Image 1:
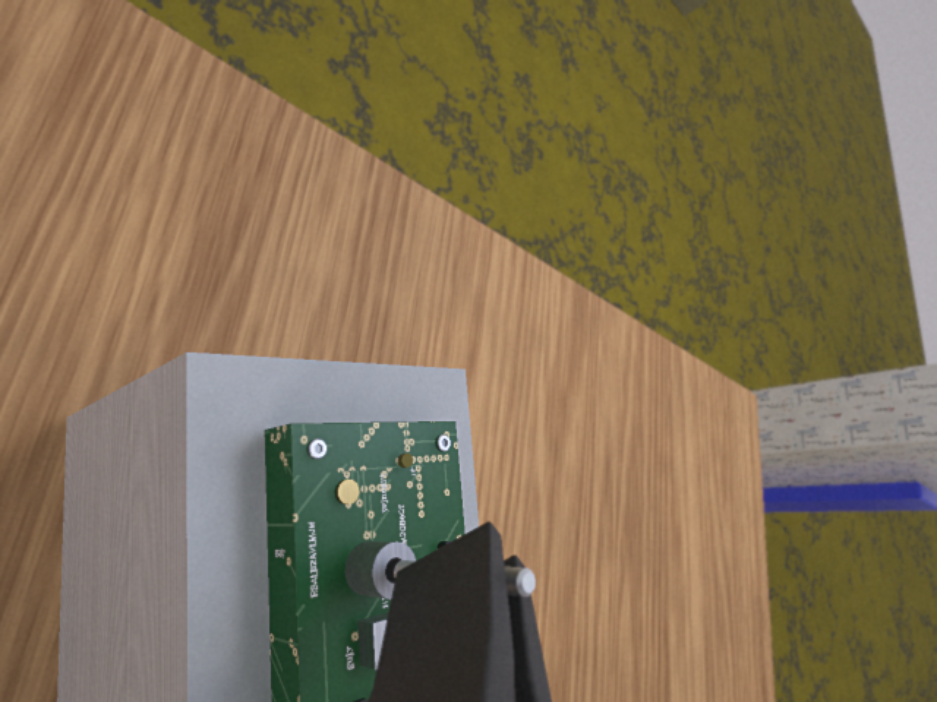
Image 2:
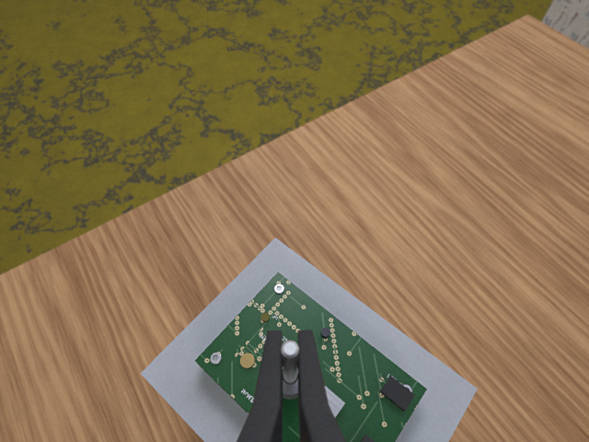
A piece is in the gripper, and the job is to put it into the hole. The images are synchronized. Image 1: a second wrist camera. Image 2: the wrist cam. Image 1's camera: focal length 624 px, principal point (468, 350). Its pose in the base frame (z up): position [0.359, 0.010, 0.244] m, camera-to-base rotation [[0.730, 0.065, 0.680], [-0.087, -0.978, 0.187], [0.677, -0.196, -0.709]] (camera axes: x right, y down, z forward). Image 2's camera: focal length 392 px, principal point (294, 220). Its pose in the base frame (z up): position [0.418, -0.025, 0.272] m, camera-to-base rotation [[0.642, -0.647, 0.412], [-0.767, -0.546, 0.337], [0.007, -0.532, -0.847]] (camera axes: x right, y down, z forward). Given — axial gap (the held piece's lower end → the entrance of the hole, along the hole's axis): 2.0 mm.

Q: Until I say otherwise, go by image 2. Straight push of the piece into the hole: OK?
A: Yes. It's lined up and straight, so slide it straight in.
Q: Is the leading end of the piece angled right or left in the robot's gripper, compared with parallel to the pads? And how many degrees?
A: 0.0 degrees
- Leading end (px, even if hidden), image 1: (401, 571)
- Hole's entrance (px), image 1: (395, 570)
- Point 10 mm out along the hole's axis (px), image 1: (426, 573)
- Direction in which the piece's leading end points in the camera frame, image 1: [-0.68, 0.20, 0.71]
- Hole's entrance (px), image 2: (290, 376)
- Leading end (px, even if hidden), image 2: (290, 375)
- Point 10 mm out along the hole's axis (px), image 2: (290, 370)
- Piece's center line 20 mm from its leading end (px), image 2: (290, 361)
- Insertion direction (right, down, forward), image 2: [-0.01, 0.53, 0.85]
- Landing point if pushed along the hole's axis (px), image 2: (290, 376)
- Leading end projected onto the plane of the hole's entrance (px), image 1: (395, 570)
